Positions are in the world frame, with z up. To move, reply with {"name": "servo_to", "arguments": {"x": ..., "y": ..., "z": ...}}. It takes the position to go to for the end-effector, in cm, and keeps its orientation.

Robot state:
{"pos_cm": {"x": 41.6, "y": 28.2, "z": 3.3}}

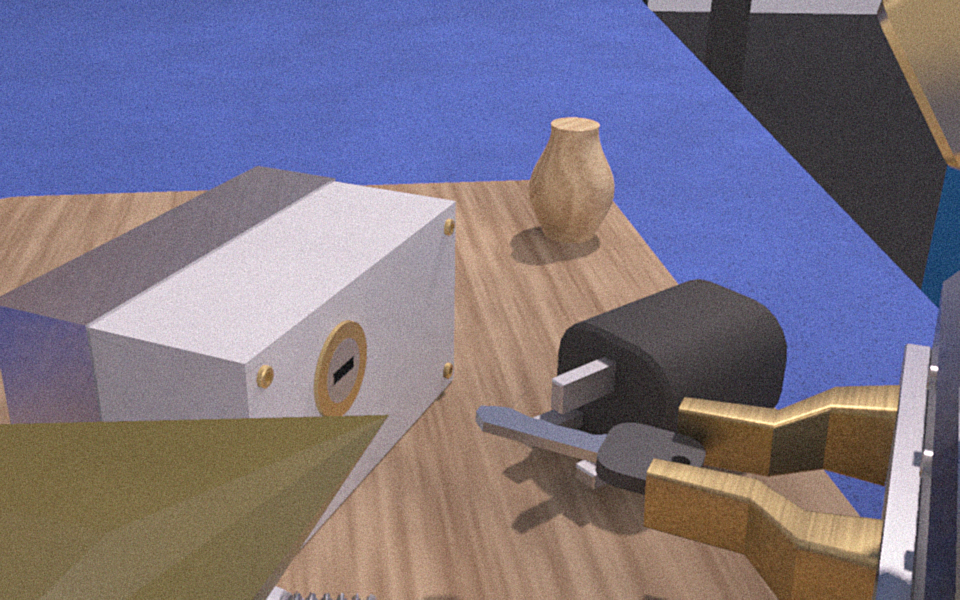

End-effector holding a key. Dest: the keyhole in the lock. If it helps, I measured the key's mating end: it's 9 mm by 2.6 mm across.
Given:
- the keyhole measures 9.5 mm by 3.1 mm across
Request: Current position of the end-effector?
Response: {"x": 41.6, "y": 28.2, "z": 3.3}
